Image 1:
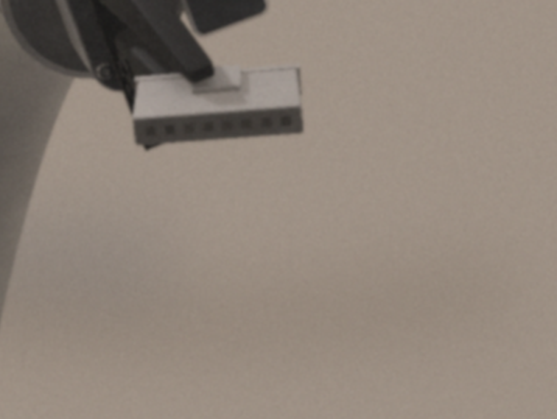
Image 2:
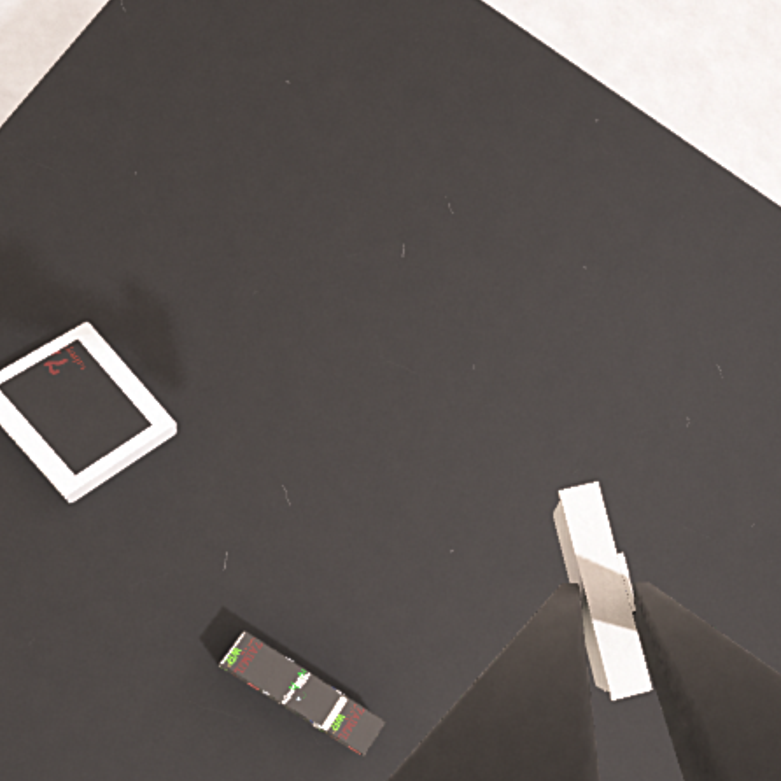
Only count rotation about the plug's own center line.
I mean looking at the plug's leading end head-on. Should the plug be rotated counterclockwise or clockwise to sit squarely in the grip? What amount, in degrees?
13 degrees counterclockwise

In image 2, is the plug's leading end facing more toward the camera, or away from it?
away
